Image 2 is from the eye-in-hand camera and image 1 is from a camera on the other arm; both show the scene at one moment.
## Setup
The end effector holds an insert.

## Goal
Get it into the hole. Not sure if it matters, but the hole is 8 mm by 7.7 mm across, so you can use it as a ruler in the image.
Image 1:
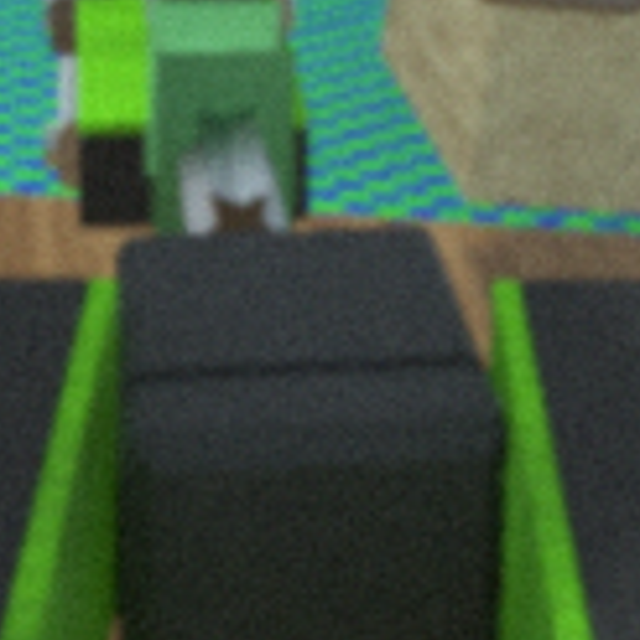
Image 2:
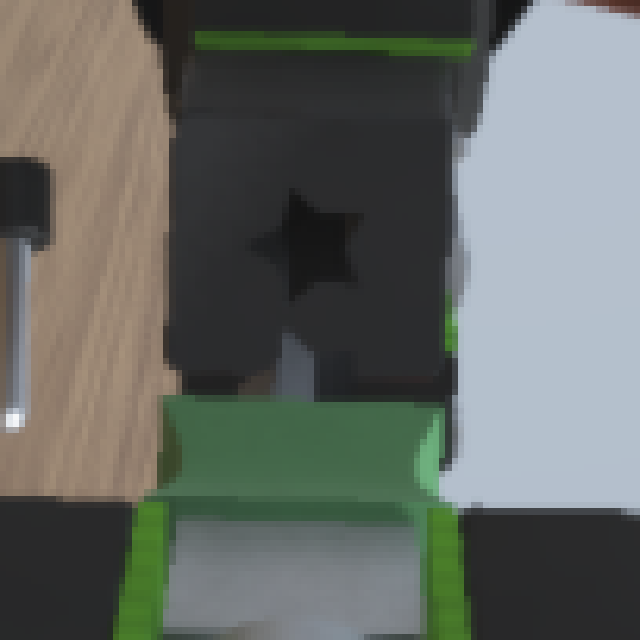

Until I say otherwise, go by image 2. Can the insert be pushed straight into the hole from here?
Yes. It's lined up and straight, so push it straight in.
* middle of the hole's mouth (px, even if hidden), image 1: (274, 379)
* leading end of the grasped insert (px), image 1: (239, 226)
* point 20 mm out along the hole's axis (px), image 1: (247, 238)
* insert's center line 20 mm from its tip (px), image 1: (220, 121)
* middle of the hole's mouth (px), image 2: (309, 247)
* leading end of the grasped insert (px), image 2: (302, 380)
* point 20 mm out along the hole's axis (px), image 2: (304, 360)
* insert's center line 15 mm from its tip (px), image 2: (298, 491)
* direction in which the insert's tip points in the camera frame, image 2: [-0.06, -0.16, 0.99]
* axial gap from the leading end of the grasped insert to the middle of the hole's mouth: 22.2 mm
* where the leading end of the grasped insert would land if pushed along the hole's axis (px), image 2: (308, 252)
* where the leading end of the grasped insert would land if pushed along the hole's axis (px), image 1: (268, 381)
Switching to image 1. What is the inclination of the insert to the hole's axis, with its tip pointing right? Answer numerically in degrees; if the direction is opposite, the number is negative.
0
